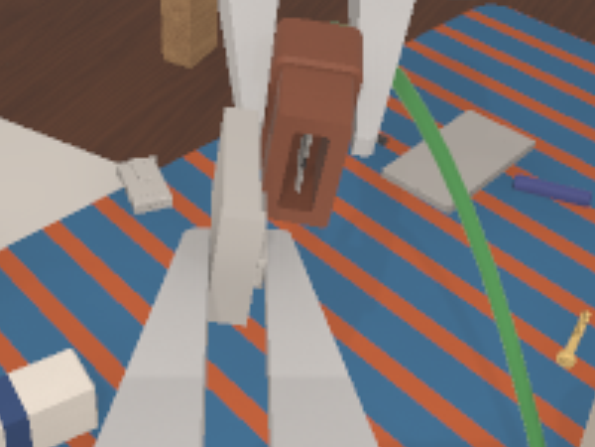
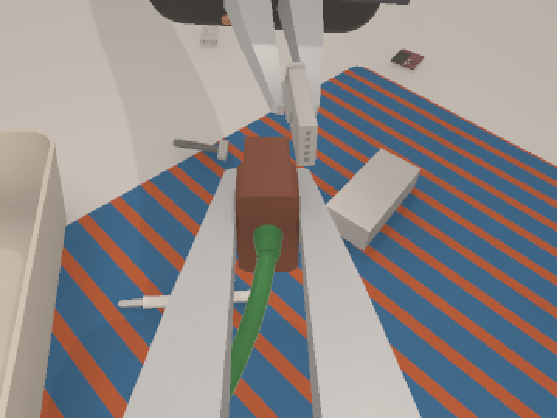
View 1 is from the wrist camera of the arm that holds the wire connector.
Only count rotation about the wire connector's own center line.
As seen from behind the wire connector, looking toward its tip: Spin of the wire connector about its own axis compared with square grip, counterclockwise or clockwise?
Clockwise
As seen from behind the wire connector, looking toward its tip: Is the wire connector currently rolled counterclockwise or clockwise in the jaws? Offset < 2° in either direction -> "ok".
Clockwise
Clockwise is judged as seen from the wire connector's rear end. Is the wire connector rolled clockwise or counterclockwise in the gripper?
Clockwise
